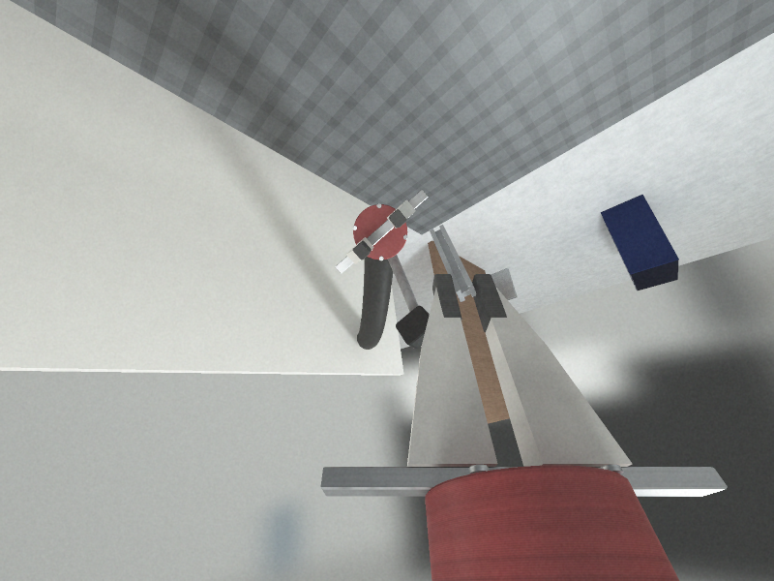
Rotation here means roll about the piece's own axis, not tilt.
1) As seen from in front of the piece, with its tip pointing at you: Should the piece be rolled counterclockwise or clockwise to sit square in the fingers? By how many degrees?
counterclockwise, 27°
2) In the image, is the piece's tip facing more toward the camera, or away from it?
away
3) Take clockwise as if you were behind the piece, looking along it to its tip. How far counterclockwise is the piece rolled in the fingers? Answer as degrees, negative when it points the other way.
+27
